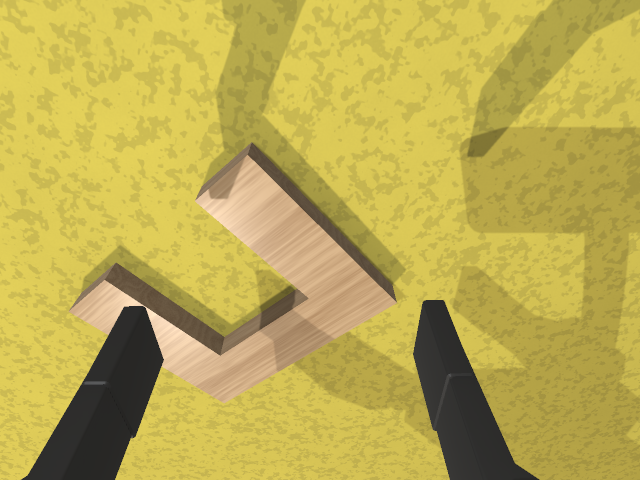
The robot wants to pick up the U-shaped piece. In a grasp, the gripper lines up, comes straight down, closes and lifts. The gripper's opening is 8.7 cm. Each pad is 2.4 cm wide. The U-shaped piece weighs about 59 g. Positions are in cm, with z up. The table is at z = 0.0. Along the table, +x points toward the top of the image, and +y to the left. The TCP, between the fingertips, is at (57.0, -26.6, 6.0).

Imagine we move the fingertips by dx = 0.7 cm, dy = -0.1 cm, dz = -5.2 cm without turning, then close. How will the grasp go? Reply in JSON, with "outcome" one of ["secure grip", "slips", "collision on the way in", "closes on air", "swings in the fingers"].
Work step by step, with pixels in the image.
Open fingertips: (193, 230) and (396, 226)
Their height above the table: 0.8 cm
Way in: clear.
The fingers overlap it by 0.5 cm from their tips.
Width at the pads: 5.5 cm
Once gripped, the pads press on it head-on.
Weight: about 59 g
Center of mass: (247, 307), 5.1 cm horizontally from the middle of where it's gripped
The pads can hold that.
Answer: {"outcome": "secure grip"}

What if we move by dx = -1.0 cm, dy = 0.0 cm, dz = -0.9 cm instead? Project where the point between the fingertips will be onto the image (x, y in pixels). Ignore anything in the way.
(289, 332)

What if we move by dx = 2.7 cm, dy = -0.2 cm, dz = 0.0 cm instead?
(290, 268)

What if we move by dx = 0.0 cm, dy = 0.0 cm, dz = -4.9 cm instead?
(293, 246)

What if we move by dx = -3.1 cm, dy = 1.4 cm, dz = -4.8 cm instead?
(265, 301)
